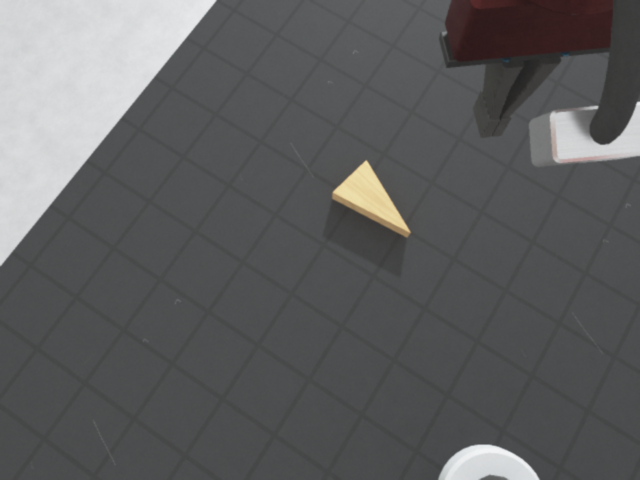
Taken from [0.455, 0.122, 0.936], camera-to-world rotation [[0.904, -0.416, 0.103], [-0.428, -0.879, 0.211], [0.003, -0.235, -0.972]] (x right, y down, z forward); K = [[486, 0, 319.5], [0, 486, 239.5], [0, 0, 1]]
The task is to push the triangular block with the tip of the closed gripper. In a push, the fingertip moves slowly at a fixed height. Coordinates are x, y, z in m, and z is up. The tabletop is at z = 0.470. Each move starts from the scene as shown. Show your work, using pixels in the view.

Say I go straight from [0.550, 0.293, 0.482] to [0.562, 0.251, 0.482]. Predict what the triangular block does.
Center of mass: [368, 197]
Path: [331, 156] to [360, 188]
The line of the push goes through the center of mass.
That leaves almost no lever to turn it.
Answer: It slides along with almost no turn.

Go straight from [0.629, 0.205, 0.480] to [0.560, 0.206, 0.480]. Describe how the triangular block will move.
Center of mass: [368, 197]
Path: [442, 201] to [379, 228]
Looking along the push, its line passes 0.033 m left of the center of mass.
Pushing on the left turns it clockwise.
Answer: It slides, and turns clockwise by about 40° (seen from above).

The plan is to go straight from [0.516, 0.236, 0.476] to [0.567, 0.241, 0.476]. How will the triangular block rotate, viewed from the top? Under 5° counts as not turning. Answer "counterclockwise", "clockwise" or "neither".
Center of mass: [368, 197]
Path: [325, 221] to [369, 196]
Looking along the push, its line passes 0.001 m left of the center of mass.
The fingertip meets that side 31° from head-on, so it slides along it, and the force ends up left of the center of mass.
That turns it clockwise.
Answer: clockwise

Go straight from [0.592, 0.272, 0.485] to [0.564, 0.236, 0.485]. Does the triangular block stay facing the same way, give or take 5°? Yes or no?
Center of mass: [368, 197]
Path: [378, 156] to [369, 198]
Looking along the push, its line passes 0.001 m left of the center of mass.
The fingertip meets that side 48° from head-on, so it slides along it, and the force ends up right of the center of mass.
That turns it counterclockwise.
Answer: No
